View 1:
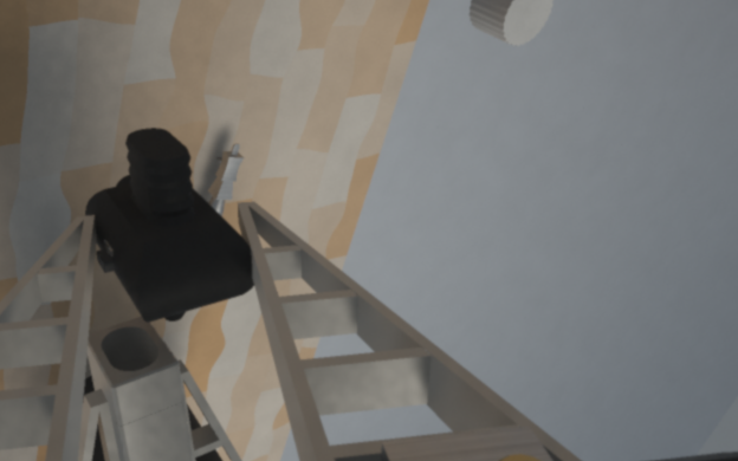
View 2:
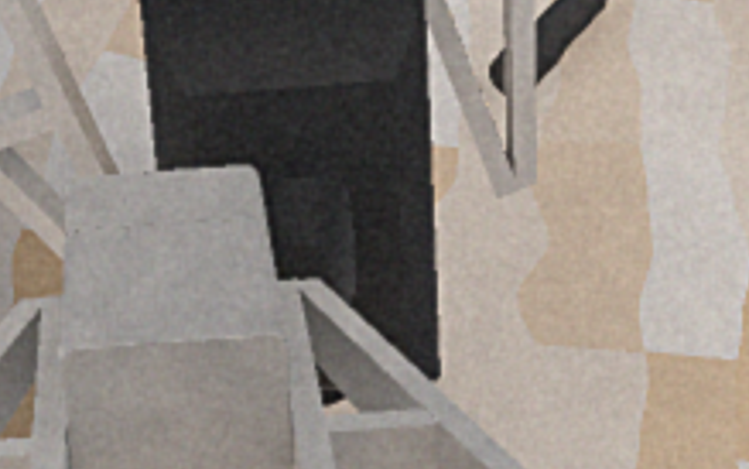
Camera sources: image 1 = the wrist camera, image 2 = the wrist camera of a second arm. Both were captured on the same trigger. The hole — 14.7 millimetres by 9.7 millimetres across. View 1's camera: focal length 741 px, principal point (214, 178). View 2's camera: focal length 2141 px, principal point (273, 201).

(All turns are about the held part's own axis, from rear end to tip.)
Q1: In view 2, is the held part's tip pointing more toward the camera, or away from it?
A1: toward
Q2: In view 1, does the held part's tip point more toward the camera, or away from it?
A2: away
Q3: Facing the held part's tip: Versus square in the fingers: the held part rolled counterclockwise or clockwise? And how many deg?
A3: 18° clockwise
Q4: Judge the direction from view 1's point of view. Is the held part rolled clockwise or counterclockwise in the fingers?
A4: counterclockwise
